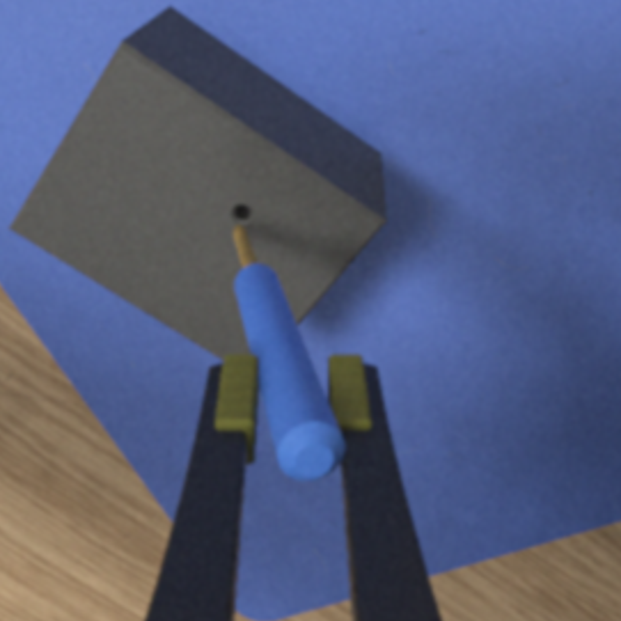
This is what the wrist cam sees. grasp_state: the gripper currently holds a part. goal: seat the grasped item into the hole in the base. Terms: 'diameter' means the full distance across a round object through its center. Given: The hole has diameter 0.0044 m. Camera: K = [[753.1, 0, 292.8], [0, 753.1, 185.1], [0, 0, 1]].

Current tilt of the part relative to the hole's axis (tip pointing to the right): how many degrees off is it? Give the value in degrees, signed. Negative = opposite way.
-11.4
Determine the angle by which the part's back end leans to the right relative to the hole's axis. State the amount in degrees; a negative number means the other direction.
11.4
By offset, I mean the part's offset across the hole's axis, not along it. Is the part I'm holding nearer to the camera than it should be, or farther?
It's farther than it should be.
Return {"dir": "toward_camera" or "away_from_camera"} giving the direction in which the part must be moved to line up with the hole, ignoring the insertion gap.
{"dir": "toward_camera"}
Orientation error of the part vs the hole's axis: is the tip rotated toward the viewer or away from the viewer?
Away
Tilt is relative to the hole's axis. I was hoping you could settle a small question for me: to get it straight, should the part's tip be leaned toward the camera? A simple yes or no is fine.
Yes
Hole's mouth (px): (242, 214)
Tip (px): (237, 225)
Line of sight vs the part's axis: 19.3 degrees
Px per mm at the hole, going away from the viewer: 3.5
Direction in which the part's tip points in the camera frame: [-0.17, -0.26, 0.95]
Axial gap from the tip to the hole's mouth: 2.8 mm
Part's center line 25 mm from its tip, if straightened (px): (220, 274)
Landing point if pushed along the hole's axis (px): (238, 221)
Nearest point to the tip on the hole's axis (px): (240, 218)
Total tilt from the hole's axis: 16.2 degrees
